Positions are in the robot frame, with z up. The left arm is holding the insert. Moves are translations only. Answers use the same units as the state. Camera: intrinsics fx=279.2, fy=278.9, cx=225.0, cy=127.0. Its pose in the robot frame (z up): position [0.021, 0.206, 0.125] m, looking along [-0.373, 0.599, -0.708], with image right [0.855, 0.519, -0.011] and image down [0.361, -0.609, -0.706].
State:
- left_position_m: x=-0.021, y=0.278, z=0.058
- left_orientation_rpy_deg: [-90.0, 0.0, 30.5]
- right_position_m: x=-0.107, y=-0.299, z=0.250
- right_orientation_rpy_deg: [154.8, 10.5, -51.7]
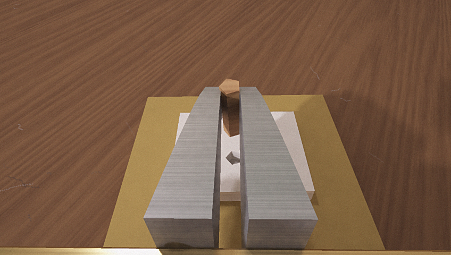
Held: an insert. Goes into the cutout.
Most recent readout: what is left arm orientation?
[-90.0, 0.0, 30.5]
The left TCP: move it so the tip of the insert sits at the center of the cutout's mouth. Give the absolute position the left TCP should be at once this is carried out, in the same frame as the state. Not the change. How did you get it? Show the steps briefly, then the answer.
Now at x=-0.021, y=0.278, z=0.058
Move by x=0.001, y=0.001, z=-0.020
x: -0.021 + 0.001 = -0.020
y: 0.278 + 0.001 = 0.279
z: 0.058 - 0.020 = 0.038
Answer: x=-0.020, y=0.279, z=0.038
